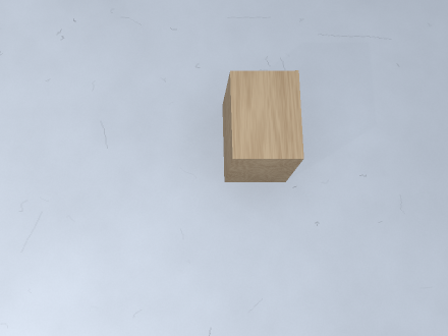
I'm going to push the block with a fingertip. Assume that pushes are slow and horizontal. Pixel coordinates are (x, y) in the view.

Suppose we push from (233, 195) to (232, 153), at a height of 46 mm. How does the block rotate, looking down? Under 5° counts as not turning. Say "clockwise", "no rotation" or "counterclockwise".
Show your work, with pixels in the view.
In the view, it goes mostly up.
The center of mass is at (259, 129). Projected to the push's height, it's at (263, 120).
The push's line passes left of the center of mass.
Pushing up, left of the center of mass, turns it clockwise.
Answer: clockwise
